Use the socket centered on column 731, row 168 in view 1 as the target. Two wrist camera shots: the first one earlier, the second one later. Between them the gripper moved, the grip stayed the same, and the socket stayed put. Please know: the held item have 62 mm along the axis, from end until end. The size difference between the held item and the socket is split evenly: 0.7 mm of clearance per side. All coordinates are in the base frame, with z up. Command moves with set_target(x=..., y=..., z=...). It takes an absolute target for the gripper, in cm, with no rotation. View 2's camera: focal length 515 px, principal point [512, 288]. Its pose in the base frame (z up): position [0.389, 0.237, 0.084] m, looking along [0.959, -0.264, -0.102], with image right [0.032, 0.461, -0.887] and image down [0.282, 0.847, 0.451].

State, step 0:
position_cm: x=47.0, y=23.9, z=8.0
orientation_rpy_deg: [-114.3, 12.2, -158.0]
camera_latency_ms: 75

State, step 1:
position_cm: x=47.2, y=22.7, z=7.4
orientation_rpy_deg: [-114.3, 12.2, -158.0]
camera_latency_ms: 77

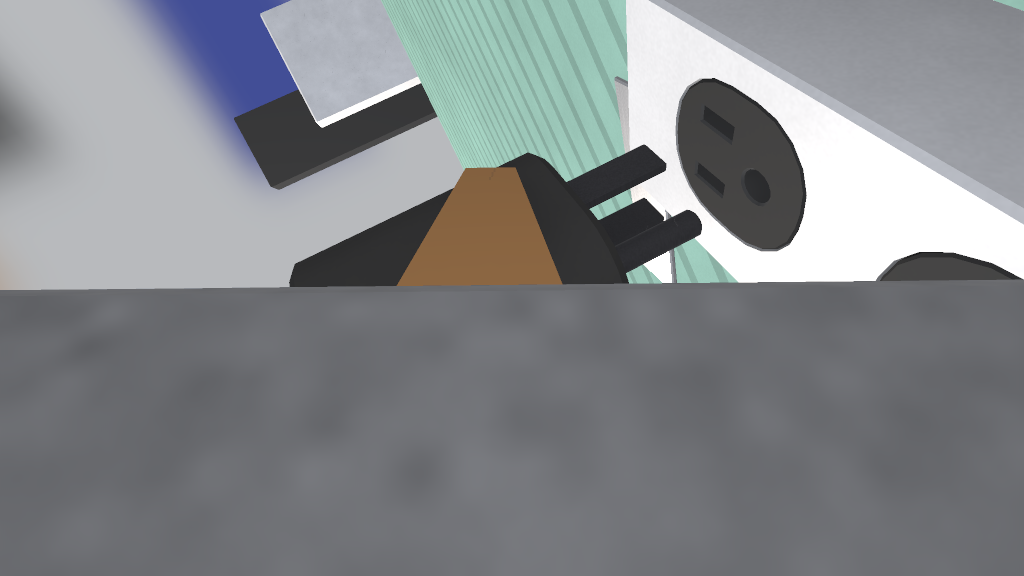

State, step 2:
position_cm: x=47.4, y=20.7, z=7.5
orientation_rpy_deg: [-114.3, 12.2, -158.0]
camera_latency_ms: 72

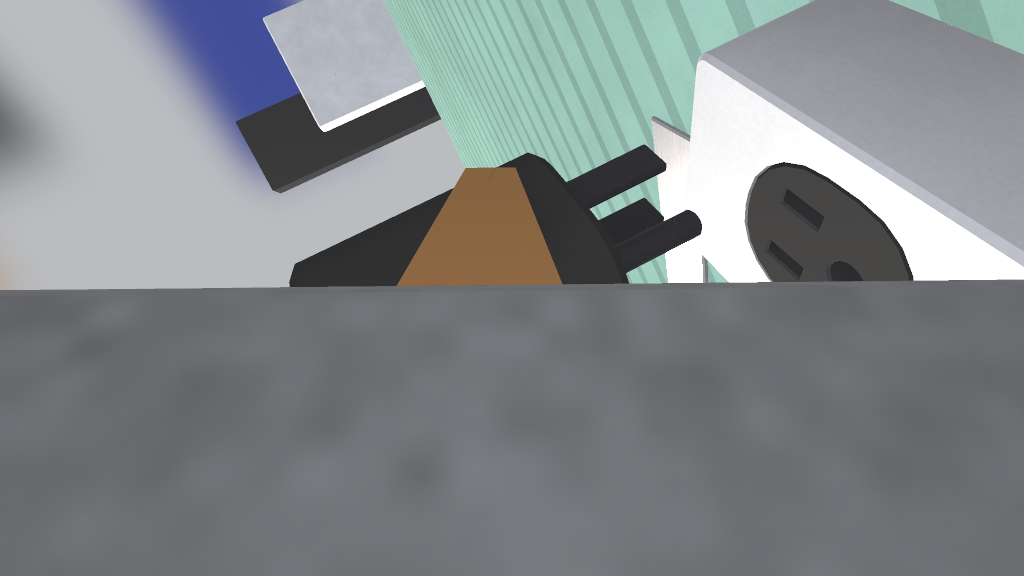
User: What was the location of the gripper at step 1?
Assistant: x=47.2, y=22.7, z=7.4
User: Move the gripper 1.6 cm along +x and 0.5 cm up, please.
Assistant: set_target(x=49.0, y=20.7, z=8.0)
